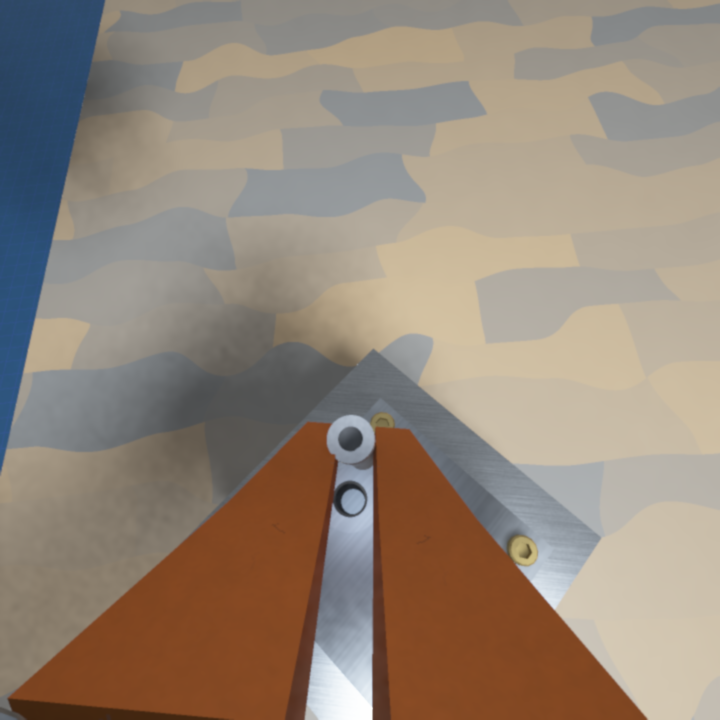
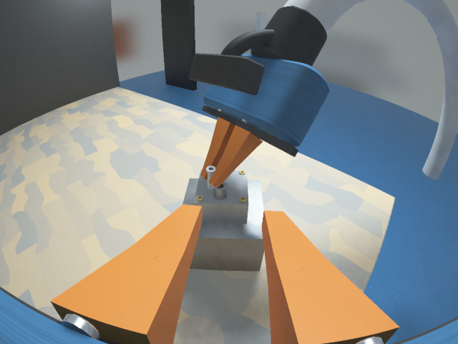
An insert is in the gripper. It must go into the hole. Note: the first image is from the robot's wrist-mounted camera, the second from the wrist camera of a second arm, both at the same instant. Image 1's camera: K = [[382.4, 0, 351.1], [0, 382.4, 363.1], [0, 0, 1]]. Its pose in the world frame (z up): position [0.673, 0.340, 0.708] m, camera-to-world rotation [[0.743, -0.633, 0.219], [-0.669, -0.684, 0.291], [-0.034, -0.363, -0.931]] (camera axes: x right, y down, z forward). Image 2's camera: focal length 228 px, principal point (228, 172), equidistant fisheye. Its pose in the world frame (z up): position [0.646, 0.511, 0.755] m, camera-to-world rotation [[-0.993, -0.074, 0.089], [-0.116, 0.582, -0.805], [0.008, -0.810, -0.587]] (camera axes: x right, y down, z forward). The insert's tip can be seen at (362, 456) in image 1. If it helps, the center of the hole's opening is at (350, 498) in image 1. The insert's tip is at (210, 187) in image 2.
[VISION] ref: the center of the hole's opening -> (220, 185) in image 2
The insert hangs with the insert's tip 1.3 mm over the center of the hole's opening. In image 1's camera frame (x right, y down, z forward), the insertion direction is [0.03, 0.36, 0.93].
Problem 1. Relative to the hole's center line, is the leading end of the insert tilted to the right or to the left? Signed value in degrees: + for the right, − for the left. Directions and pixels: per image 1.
5.2
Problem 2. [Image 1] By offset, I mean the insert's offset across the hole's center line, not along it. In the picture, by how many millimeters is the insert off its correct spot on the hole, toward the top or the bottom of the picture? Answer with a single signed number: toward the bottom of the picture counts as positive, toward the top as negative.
-9.1 mm
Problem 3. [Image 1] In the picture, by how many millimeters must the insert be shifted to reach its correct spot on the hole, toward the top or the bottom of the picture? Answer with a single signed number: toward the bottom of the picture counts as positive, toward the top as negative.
+9.1 mm
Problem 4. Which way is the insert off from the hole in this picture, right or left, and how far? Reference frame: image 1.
Right, 2.9 mm
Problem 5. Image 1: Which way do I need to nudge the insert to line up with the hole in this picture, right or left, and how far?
Left, 2.9 mm
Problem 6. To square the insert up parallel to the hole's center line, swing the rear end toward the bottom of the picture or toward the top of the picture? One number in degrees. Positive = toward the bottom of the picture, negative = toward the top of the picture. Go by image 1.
0.1
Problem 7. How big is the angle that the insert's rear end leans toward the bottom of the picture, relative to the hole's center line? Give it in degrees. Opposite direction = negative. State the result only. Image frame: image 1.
-0.1
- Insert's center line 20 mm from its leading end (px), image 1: (351, 440)
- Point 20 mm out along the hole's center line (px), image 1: (345, 494)
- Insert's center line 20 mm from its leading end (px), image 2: (211, 170)
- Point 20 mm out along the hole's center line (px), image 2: (219, 168)
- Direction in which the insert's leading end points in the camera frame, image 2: [-0.07, 0.77, 0.64]
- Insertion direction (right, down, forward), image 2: [-0.01, 0.81, 0.59]
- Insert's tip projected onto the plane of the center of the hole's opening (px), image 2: (210, 188)
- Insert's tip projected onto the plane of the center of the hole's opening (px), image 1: (362, 456)
